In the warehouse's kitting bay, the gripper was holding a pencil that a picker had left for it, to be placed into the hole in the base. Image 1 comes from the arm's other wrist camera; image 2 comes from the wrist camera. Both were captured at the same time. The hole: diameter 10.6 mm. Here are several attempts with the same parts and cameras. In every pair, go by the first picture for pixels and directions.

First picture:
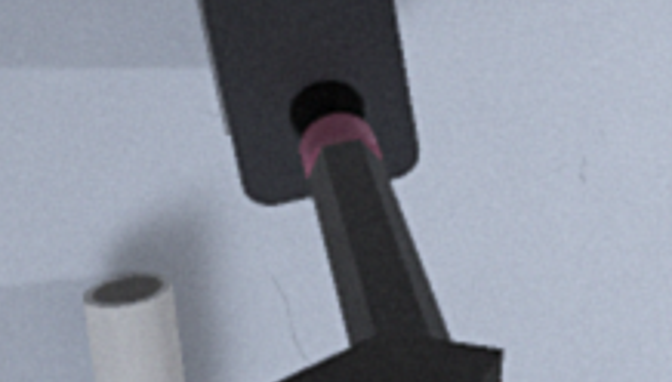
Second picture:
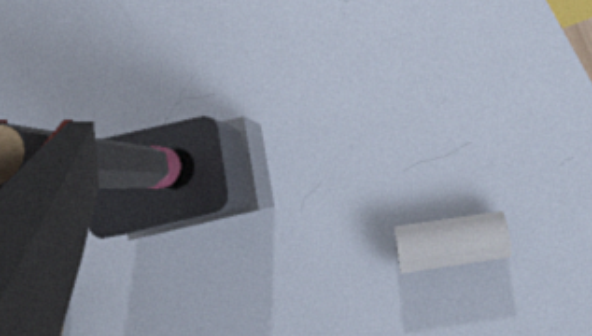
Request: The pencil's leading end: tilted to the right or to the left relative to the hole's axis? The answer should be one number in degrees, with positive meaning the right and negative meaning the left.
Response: 0
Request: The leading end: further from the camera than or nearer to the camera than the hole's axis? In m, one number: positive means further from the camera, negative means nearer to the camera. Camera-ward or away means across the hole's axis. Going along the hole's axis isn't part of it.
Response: 0.000
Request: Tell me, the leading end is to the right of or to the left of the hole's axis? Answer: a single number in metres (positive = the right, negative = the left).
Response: 0.000

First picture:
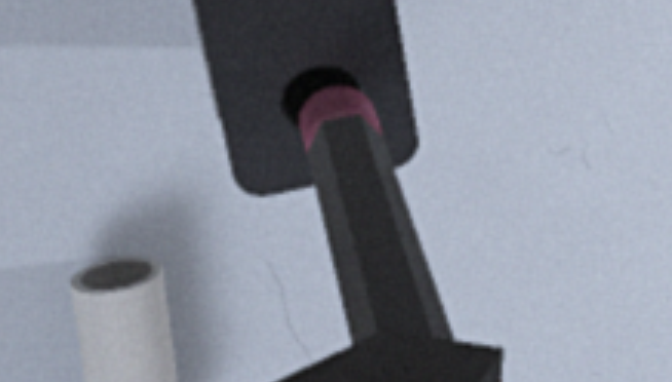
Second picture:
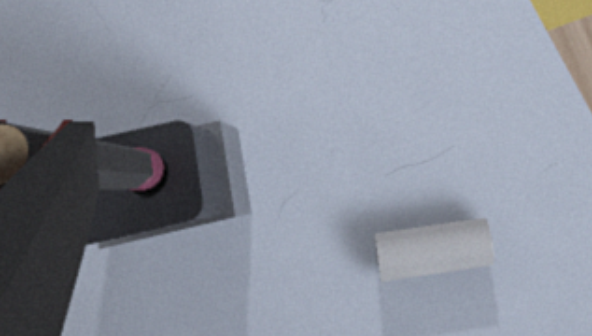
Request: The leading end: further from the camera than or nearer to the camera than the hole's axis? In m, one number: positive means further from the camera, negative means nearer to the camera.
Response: 0.001
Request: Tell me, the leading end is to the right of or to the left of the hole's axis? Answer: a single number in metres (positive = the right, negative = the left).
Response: 0.001

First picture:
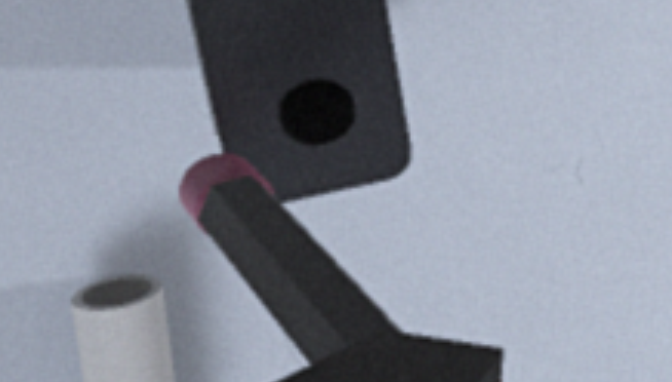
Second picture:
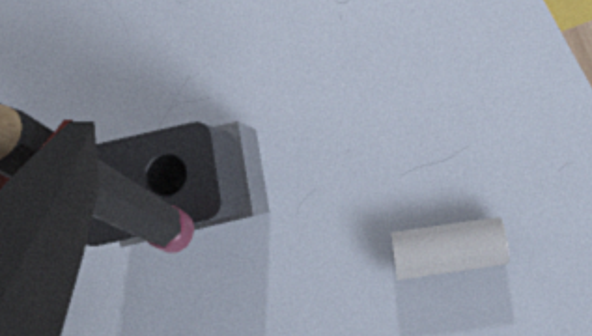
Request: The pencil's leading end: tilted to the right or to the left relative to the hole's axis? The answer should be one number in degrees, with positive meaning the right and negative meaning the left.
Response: -11
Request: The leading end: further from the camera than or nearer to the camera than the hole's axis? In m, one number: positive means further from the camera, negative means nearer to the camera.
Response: 0.003
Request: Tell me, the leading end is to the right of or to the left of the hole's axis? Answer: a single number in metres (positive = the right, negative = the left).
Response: -0.014

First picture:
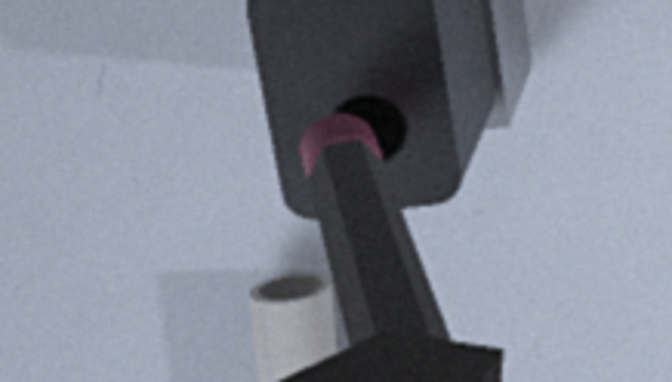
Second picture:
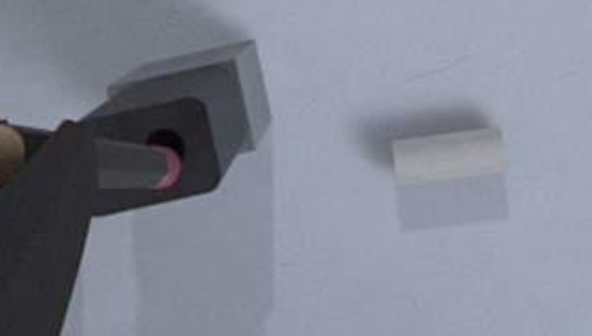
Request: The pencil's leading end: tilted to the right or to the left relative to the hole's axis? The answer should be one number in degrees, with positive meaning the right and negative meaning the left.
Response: -18
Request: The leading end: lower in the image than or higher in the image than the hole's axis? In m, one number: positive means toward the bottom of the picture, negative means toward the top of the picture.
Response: 0.000
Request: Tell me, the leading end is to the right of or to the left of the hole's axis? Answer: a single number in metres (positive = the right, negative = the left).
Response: -0.003

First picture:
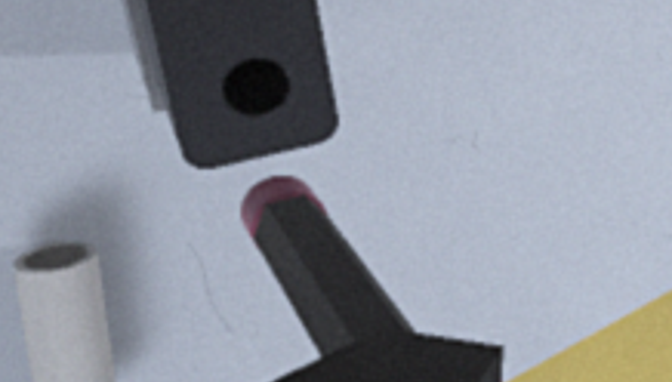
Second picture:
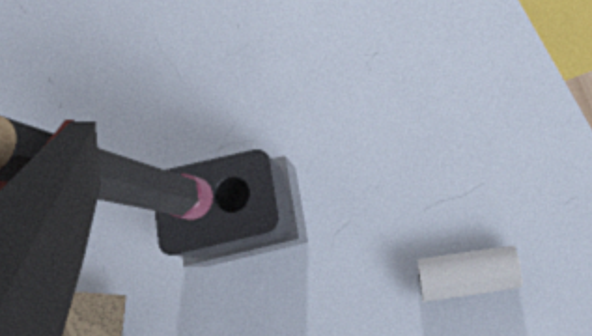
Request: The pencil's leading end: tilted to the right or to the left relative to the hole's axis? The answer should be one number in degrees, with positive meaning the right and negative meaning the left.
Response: -3
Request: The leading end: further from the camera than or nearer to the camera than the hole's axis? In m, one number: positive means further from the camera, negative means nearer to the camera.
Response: -0.002
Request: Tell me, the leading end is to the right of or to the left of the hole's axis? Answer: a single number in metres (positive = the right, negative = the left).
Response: -0.005
